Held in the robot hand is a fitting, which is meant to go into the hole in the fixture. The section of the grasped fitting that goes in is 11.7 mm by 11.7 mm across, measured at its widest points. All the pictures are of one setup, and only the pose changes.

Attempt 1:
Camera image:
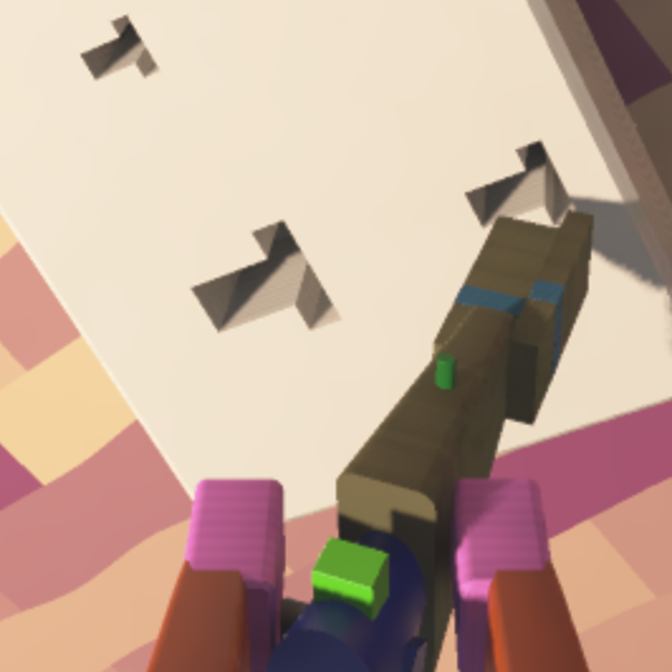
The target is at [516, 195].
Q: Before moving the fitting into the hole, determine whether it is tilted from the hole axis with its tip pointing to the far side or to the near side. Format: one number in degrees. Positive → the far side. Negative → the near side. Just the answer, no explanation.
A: -7

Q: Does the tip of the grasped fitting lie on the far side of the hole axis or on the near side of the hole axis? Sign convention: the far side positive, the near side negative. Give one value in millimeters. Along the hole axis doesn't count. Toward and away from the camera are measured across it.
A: +0.4

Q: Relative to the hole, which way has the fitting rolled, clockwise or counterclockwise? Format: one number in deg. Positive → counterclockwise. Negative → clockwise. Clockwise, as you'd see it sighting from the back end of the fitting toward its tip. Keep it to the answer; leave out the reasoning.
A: -28

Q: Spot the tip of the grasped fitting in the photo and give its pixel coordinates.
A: [544, 241]

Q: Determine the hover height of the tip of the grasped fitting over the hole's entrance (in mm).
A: 10.3

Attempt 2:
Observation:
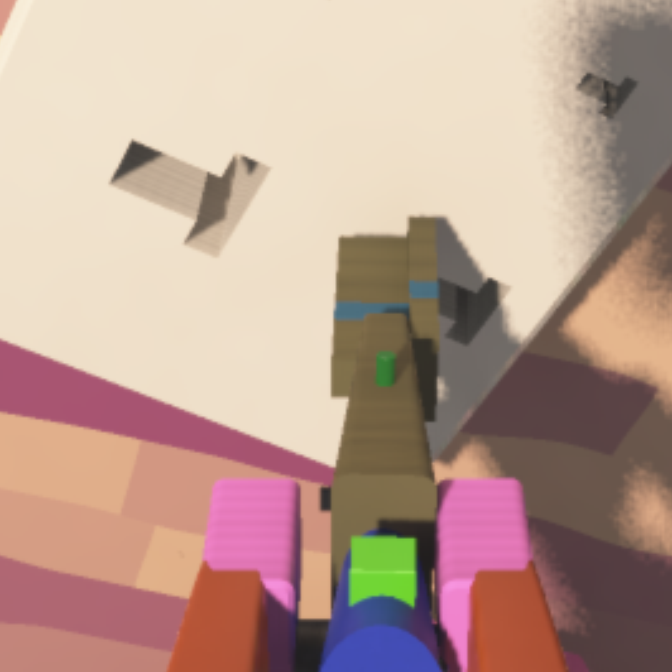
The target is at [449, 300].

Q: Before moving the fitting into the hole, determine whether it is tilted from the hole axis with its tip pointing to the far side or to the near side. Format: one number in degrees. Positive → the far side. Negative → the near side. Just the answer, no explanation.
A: +6

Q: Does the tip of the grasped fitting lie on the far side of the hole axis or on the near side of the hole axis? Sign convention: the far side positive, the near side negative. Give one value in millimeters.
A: -11.4

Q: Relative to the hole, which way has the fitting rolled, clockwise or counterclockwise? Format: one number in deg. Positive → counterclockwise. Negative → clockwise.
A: +26

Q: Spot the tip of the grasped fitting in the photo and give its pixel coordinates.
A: [386, 253]

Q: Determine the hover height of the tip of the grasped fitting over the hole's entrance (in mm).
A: 4.6

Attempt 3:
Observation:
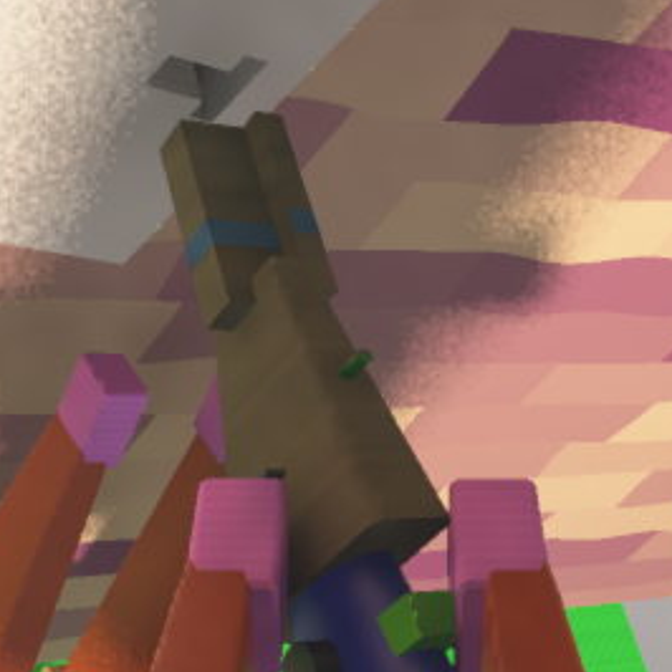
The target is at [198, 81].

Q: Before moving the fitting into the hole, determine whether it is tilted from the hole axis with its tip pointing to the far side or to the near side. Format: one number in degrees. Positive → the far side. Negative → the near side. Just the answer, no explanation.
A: 0

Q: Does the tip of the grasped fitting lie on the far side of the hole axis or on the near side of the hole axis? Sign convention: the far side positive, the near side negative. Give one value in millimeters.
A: 0.0

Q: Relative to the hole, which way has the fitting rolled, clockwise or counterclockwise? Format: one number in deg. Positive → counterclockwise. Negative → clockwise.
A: +7

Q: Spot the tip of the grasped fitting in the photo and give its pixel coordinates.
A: [213, 138]

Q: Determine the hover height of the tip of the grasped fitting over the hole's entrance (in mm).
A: 8.4

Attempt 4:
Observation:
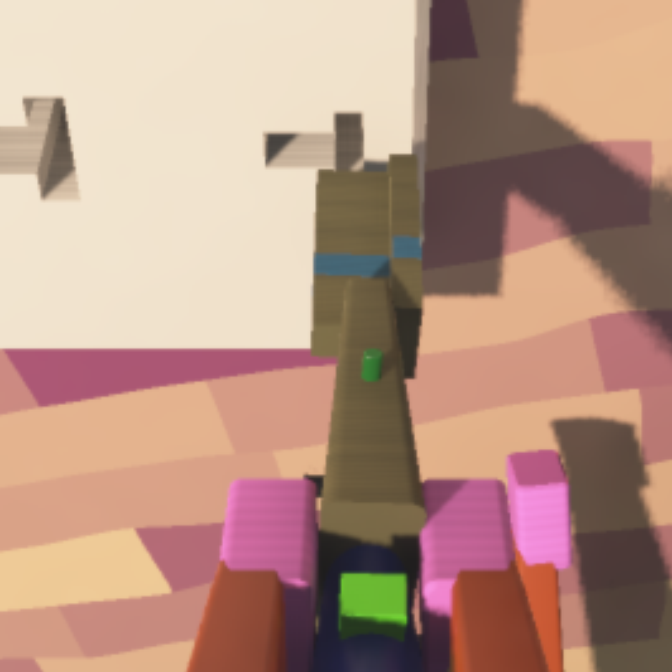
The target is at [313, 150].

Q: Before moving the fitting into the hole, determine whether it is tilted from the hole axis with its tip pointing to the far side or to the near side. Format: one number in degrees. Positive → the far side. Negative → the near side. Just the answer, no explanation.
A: -1

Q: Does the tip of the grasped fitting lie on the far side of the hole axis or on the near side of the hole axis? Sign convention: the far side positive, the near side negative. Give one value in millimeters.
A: +1.6

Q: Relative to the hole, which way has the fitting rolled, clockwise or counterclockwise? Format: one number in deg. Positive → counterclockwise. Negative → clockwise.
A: -3

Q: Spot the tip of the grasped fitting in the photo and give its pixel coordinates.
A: [364, 186]

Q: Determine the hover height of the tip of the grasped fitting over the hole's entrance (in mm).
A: 4.5

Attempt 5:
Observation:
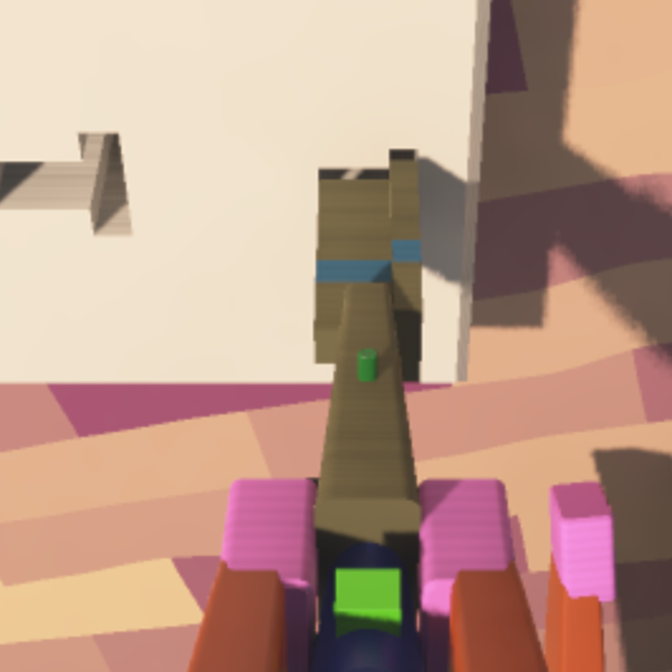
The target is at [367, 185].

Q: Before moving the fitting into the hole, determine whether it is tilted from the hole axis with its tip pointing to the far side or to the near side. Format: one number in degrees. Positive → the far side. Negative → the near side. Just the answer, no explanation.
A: 0

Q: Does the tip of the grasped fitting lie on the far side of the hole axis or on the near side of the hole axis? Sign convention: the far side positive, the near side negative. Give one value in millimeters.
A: 0.0

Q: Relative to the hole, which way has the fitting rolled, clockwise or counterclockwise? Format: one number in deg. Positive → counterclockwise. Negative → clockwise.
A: 0

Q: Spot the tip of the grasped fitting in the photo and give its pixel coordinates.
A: [367, 194]

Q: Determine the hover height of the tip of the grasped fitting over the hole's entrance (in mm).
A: 1.5

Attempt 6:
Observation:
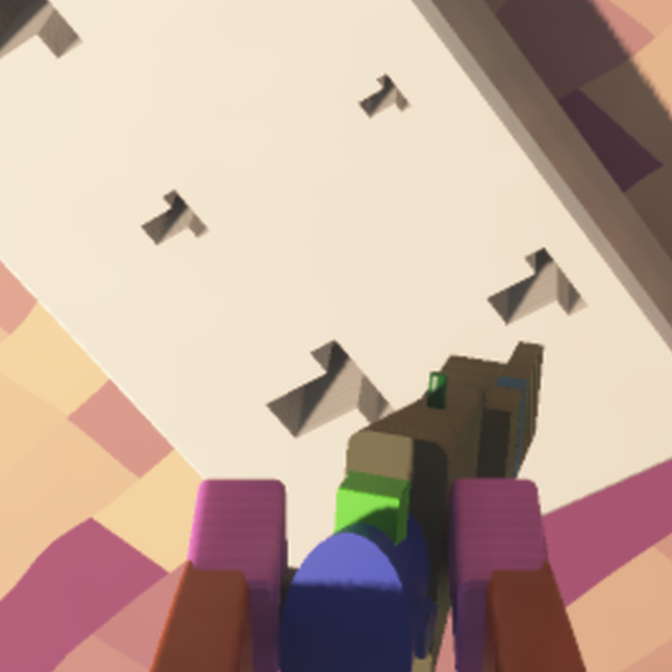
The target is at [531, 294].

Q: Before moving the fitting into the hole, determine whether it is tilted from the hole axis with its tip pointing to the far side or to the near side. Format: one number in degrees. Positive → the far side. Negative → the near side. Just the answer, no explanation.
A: +18

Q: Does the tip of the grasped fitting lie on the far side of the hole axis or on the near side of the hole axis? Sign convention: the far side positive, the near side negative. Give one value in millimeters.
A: -7.9

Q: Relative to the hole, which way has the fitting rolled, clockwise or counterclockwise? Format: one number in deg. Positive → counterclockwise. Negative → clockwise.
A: -36

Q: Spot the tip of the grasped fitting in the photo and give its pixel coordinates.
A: [494, 380]

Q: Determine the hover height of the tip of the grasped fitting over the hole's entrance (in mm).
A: 30.4

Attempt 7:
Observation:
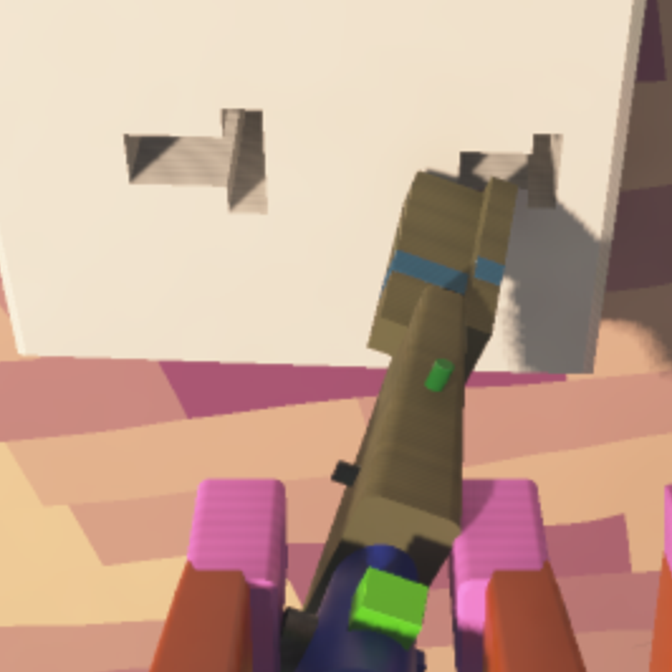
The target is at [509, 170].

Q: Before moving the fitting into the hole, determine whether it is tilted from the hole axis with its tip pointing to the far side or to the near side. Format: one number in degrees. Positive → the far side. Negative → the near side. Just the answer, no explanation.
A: +1

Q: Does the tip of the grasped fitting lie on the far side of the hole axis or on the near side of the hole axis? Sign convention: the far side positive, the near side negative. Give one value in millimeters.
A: +2.7

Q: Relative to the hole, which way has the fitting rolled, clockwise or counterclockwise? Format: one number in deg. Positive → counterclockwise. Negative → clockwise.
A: -16

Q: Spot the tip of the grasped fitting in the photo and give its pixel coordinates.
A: [456, 200]

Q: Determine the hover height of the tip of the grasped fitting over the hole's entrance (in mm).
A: 2.1

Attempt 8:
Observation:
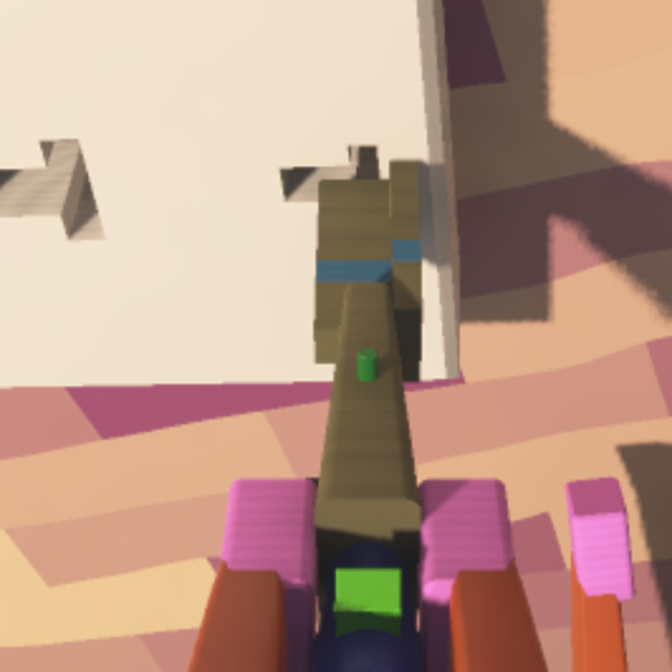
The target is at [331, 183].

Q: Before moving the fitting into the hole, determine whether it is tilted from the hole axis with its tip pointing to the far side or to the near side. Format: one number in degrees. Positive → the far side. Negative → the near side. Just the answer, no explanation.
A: 0

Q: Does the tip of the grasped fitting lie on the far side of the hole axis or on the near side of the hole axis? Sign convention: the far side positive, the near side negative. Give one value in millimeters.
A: +0.8

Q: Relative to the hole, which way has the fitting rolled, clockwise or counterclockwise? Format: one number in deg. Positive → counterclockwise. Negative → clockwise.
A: -5

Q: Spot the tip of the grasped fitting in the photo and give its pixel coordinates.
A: [367, 194]

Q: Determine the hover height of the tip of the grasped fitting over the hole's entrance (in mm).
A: 0.4
